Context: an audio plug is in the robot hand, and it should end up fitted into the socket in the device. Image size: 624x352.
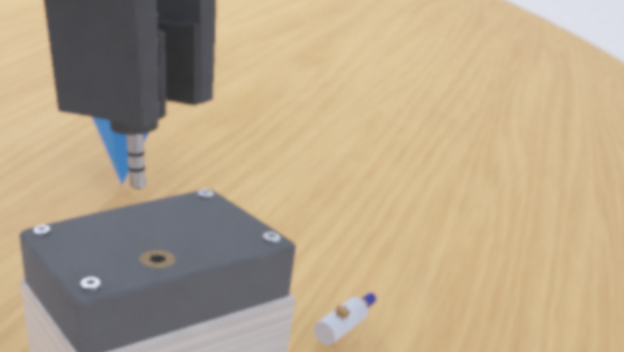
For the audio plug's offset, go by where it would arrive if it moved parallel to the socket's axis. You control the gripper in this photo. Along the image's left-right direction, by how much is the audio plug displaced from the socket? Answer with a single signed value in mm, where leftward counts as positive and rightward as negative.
+4.3 mm

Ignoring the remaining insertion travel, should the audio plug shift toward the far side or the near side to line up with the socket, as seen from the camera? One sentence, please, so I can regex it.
It should shift toward the far side.
